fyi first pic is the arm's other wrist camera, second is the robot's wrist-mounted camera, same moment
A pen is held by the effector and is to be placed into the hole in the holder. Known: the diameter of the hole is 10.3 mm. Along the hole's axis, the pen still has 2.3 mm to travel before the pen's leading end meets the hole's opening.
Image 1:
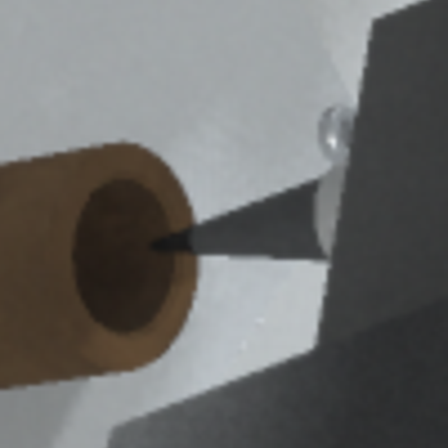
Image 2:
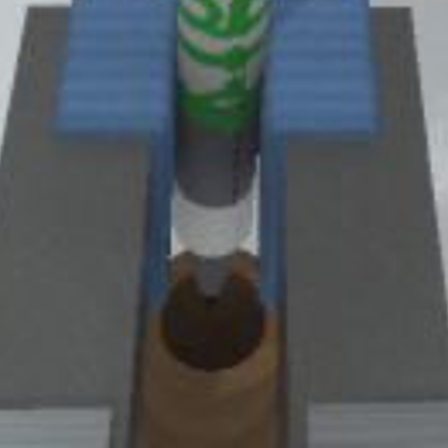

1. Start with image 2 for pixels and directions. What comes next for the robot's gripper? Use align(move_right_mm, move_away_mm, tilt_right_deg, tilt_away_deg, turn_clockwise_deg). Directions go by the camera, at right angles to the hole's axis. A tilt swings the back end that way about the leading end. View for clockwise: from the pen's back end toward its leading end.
align(0.4, 0.1, 0, 0, 0)
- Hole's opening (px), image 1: [130, 254]
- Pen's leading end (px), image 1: [152, 246]
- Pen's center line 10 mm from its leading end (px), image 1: [272, 227]
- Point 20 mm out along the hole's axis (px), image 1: [370, 214]
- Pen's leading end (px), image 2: [209, 306]
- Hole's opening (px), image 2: [213, 317]
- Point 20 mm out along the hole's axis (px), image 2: [217, 210]
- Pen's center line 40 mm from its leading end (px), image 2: [220, 68]
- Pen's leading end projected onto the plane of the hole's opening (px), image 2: [208, 317]
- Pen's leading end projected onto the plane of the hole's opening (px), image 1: [126, 250]
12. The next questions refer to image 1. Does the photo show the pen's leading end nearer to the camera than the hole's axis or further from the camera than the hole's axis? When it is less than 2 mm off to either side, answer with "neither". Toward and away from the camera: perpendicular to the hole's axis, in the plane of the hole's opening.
neither
